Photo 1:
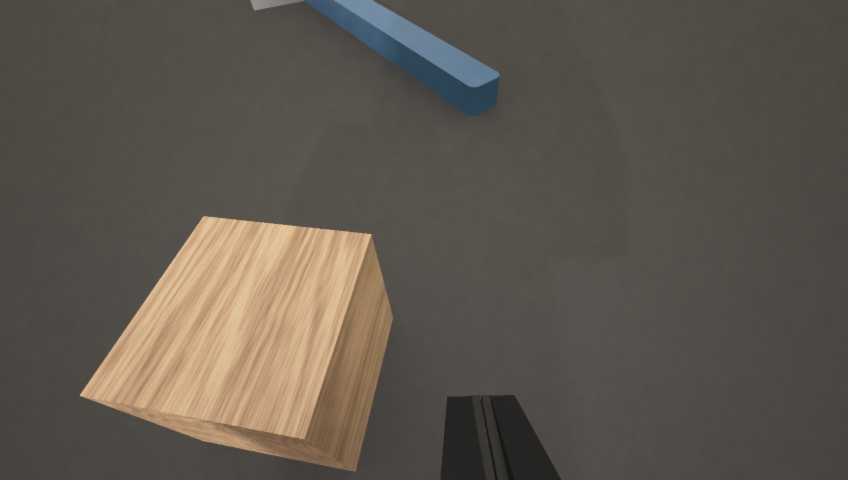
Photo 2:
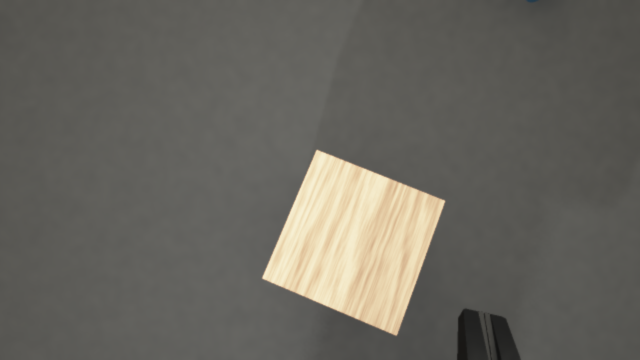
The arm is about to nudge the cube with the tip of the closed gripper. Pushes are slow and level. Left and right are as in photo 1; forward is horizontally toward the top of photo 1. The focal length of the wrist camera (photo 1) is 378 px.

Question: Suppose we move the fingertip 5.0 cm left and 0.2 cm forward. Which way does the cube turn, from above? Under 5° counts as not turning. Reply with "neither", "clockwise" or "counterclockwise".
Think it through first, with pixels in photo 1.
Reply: The push goes from (480, 403) to (301, 400).
In photo 1, it goes mostly left.
The center of mass is at (280, 345). Projected to the push's height, it's at (277, 342).
The push's line passes below the center of mass.
Pushing left, below the center of mass, turns it clockwise.
Answer: clockwise

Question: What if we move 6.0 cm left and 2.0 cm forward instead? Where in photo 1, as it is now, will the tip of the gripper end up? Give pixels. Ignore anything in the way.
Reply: (281, 338)

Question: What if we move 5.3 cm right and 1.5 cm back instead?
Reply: (704, 467)

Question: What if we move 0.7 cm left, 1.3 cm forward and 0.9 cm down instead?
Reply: (452, 367)
